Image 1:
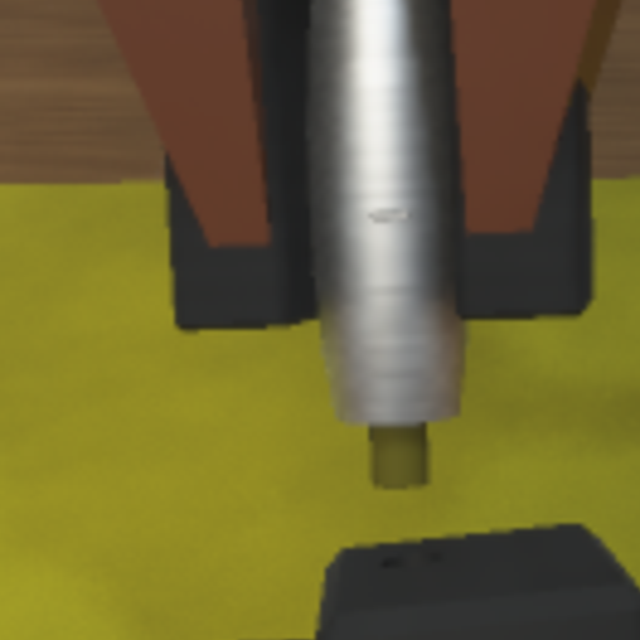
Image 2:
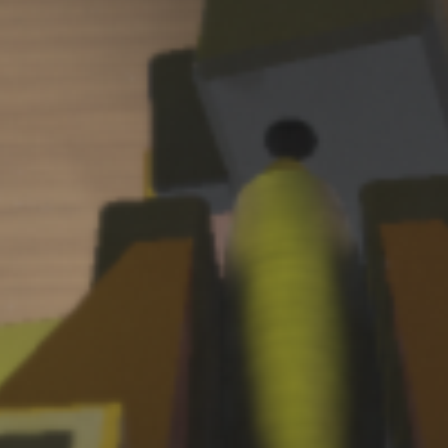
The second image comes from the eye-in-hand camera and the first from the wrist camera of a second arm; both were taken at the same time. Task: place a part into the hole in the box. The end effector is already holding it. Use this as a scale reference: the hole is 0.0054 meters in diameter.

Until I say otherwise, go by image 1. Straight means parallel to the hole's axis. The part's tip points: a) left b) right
a
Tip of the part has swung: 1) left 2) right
1
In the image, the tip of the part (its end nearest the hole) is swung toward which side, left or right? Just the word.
left
